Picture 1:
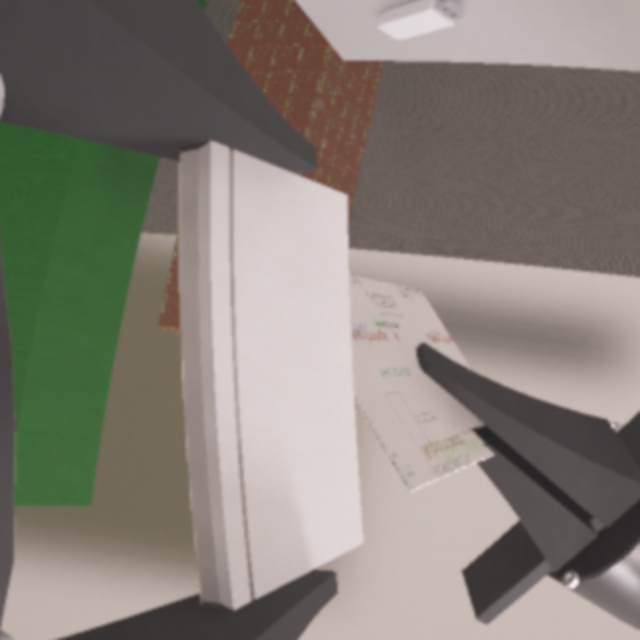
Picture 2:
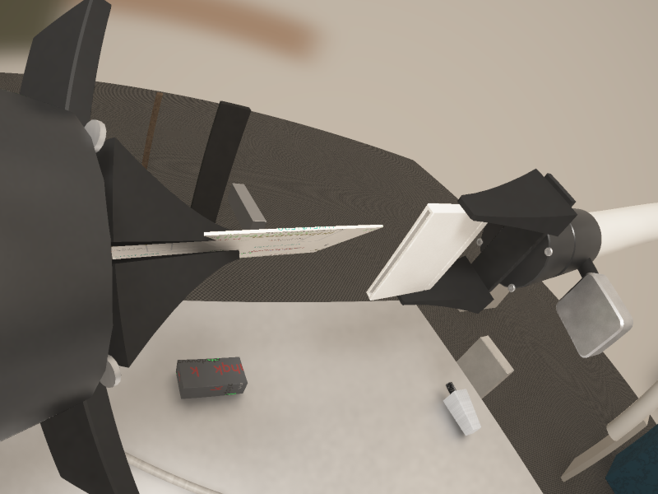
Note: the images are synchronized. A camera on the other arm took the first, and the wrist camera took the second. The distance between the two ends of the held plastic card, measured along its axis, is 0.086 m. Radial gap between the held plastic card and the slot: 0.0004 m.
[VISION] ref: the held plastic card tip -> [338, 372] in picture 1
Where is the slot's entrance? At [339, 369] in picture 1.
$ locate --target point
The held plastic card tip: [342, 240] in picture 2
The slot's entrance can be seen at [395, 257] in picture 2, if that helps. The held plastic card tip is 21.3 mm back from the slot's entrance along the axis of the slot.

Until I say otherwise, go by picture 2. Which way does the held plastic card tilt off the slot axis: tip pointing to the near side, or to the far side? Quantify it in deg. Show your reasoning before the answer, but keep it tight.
If it were straight, the held plastic card would be seen about 59° from end-on
It's seen about 59° from end-on
Its rear end leans 59 - 59 = 0°
Answer: 0 degrees
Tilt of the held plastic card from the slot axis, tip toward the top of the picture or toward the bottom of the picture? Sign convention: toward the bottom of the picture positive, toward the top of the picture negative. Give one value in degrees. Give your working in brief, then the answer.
Tip at [342, 240]
50 mm back along its center line: [217, 248]
If it were straight, that would be at [216, 248]
The difference has a component of 0.3 px toward the bottom of the picture
At about 2.93 px/mm, that's 0.3 / 2.93 = 0.1 mm
Its rear end leans asin(0.1 / 50) = 0° that way
Answer: 0
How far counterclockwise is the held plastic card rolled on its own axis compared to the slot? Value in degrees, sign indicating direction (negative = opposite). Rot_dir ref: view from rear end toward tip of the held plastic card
-31
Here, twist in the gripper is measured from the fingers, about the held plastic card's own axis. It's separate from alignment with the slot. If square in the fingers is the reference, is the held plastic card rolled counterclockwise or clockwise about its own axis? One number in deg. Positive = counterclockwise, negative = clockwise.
+9
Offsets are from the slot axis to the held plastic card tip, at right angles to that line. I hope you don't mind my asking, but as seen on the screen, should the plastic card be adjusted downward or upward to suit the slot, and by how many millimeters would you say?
Downward, 8.7 mm
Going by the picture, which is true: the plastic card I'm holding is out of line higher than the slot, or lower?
higher
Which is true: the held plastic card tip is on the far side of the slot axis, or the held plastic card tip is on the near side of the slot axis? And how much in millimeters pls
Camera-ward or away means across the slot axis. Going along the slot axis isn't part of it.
6.1 mm to the far side
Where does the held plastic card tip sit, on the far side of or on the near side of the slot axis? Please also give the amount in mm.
6.1 mm to the far side
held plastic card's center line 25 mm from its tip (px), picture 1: [387, 370]
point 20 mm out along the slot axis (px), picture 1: [385, 367]
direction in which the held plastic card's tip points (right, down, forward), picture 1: [-0.23, 0.01, -0.97]
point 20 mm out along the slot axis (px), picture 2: [355, 262]
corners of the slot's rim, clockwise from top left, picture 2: [426, 210], [428, 214], [370, 295], [368, 292]
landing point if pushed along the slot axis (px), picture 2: [385, 238]
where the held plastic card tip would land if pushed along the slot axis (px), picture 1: [284, 375]
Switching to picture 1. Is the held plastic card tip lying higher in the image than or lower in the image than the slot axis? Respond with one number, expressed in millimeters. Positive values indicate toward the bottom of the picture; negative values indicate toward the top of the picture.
+0.5
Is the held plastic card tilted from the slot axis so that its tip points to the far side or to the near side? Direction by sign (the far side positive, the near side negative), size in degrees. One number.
0
